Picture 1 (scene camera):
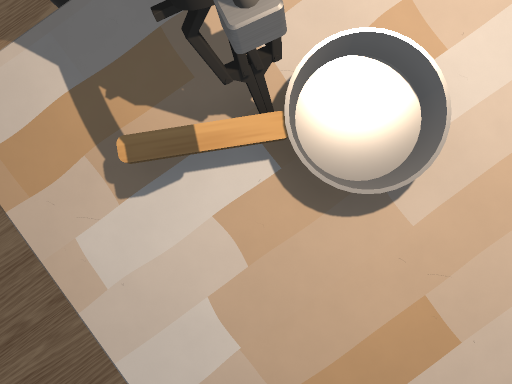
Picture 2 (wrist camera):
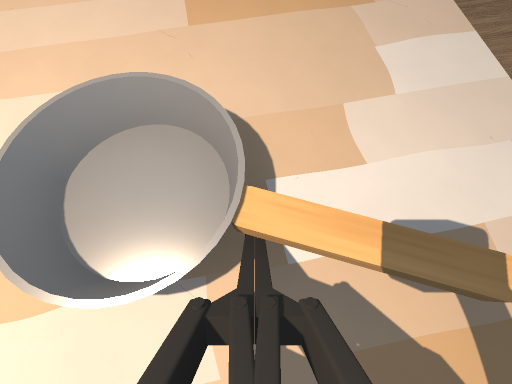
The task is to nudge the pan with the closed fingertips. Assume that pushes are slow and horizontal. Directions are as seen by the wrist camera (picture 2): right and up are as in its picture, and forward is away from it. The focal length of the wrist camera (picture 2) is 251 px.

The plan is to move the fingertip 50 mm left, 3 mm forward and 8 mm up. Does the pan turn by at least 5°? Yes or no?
Yes

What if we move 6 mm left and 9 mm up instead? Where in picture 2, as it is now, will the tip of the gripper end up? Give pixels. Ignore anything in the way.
(243, 226)
